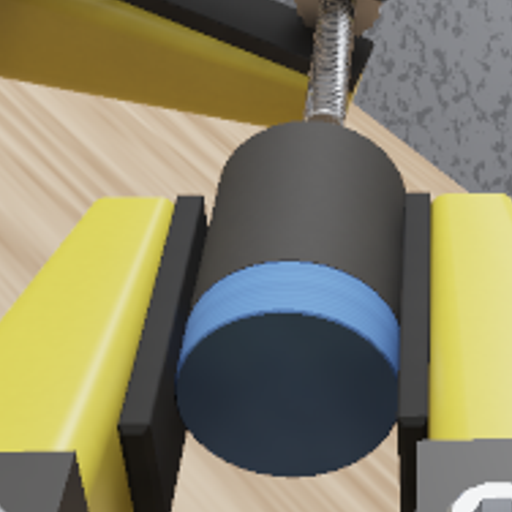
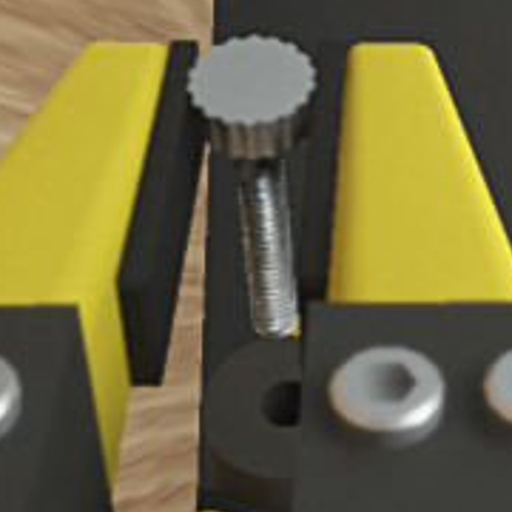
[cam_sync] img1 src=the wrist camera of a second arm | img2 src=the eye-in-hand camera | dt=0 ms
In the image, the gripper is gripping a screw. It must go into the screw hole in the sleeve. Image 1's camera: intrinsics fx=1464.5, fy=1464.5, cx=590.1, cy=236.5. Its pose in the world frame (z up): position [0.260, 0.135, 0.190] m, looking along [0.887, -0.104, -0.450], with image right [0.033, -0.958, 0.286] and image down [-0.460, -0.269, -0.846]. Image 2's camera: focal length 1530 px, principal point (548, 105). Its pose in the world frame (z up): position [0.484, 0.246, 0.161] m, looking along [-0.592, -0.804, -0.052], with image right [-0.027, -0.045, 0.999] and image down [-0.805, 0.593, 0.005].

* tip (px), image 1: (323, 129)
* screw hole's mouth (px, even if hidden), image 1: (312, 201)
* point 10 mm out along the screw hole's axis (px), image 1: (320, 140)
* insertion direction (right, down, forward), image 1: [0.08, 0.58, -0.81]
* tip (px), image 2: (274, 321)
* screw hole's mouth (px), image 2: (288, 403)
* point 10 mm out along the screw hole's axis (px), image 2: (282, 342)
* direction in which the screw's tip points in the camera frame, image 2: [-0.07, 0.70, 0.71]
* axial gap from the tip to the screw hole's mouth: 1.3 cm
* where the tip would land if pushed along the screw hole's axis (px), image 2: (283, 401)
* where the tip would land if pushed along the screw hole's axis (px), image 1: (313, 206)
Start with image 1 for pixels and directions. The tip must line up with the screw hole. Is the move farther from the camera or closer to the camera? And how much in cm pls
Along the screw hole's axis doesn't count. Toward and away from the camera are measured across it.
0.1 cm closer
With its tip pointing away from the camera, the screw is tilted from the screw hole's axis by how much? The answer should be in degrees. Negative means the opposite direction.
0
